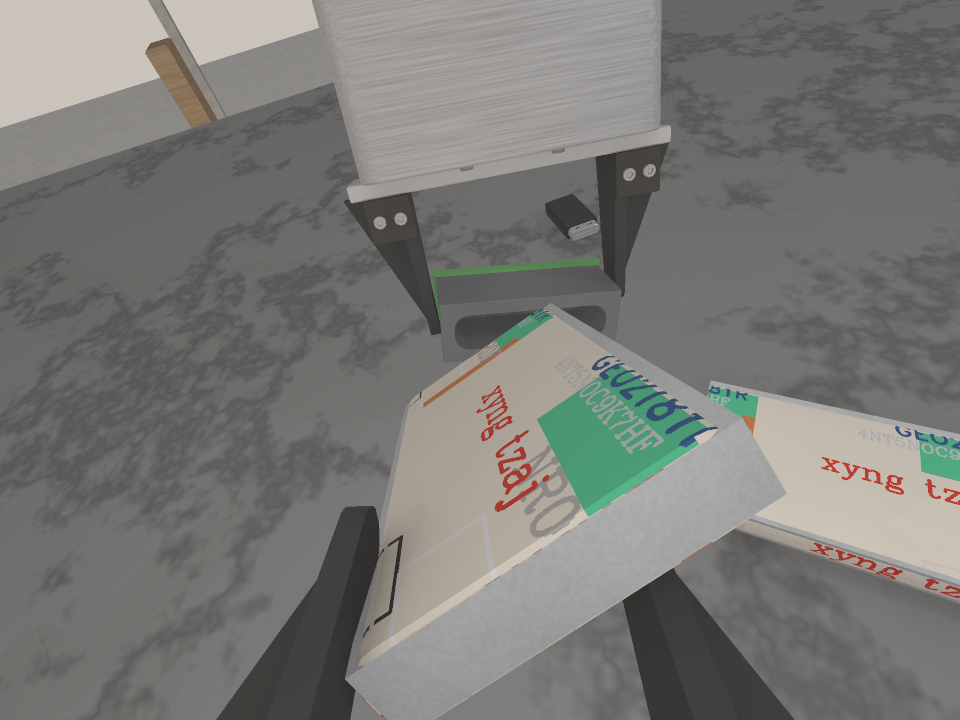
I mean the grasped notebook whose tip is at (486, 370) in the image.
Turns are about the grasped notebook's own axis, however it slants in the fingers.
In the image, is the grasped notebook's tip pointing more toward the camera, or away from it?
Away

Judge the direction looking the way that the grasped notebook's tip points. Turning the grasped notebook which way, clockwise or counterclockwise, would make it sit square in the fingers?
Clockwise

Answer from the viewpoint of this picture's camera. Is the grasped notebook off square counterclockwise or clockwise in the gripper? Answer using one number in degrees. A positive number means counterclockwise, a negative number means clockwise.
+33
